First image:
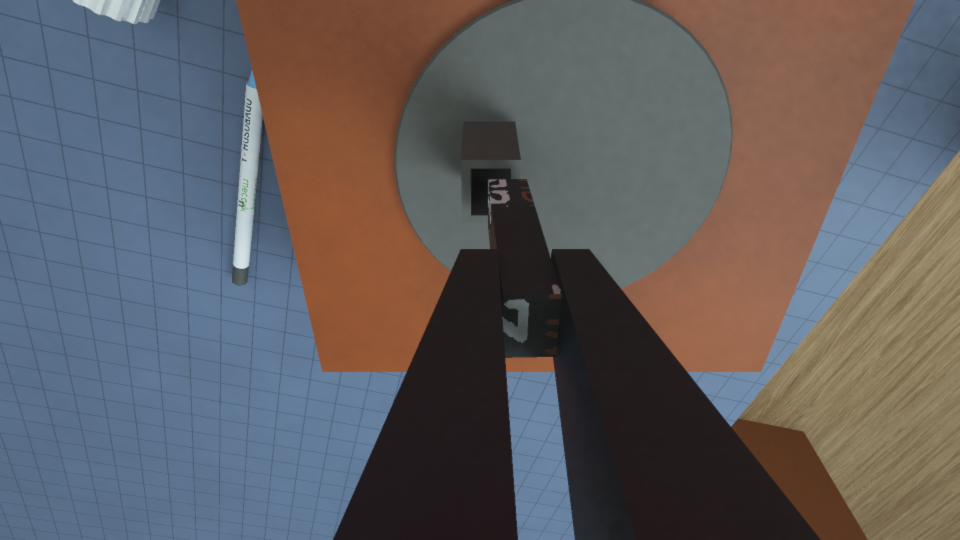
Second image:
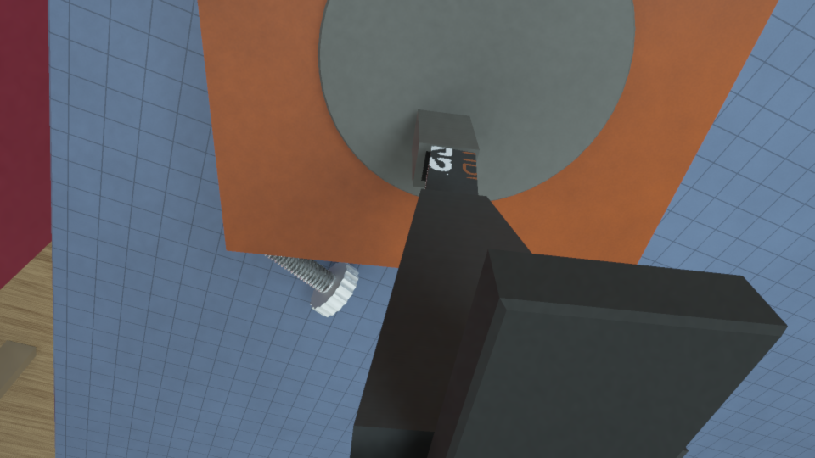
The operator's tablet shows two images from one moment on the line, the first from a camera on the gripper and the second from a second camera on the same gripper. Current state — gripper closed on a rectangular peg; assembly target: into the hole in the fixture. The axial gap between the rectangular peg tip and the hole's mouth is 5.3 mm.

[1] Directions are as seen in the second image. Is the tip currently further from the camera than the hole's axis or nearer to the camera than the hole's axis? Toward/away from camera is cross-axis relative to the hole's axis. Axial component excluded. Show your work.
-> The second image: tip at (450, 164), hole at (445, 168)
The first image: tip at (506, 203), hole at (490, 192)
Let g be the gap along the axis, d the offset away from the second image's camera, and s the offset to the right in the second image
s ≈ 2.0 mm
In the second image it looks -1.2 mm out along the axis: 0.47 g + 0.88 d - 0.01 s = -1.2
In the first image it looks 4.5 mm across the axis (right is positive): -0.96 d + 0.27 s = 4.5
Solving: g = 5.2 mm, d = -4.1 mm
Answer: nearer
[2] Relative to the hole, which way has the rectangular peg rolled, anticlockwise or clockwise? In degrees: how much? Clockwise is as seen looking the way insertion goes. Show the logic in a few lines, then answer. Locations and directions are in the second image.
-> Across its tip, its midline runs from (429, 160) to (472, 167)
Matched to the hole, that would run from (429, 160) to (472, 167)
So it's rolled about 0°
Answer: 0 deg
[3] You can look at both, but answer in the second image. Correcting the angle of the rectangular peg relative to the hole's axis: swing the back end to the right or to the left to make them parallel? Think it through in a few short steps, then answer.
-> Tip at (450, 164)
10 mm back along its center line: (450, 177)
If it were straight, that would be at (453, 178)
The difference has a component of 2.8 px to the left
At about 3.23 px/mm, that's 2.8 / 3.23 = 0.9 mm
Its back end leans asin(0.9 / 10) = 5° that way, so its tip points to the right
Answer: right
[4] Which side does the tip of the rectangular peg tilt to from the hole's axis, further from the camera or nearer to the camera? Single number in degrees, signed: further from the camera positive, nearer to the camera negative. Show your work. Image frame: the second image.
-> If it were straight, the rectangular peg would be seen about 28° from end-on
It's seen about 25° from end-on
Its back end leans 28 - 25 = 3° nearer to the camera, so its tip points further from the camera
Answer: 3
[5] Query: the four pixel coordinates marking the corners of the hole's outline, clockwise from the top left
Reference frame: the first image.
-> (470, 168), (511, 168), (509, 215), (471, 215)
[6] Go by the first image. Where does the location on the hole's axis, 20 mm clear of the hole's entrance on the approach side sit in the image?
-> (491, 228)
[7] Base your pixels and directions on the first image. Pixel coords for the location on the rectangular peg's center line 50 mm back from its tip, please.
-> (525, 298)
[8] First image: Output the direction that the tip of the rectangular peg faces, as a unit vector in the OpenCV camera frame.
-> [-0.03, -0.48, 0.88]
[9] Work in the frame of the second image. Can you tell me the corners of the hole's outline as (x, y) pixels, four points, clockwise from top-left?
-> (426, 150), (470, 156), (463, 185), (421, 180)
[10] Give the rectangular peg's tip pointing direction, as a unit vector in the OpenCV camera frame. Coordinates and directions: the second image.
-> [0.10, -0.53, 0.84]
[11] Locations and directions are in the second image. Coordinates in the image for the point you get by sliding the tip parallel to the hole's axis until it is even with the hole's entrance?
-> (449, 156)
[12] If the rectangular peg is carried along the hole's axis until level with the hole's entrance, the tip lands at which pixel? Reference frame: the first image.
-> (506, 194)
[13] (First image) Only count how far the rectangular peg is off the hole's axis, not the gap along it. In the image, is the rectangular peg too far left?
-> No
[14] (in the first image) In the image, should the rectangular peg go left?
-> Yes
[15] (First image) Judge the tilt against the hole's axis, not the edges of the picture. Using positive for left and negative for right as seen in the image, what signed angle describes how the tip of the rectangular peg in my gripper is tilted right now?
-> 2°
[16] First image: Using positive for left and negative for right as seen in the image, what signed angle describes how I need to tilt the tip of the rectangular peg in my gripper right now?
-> -2°
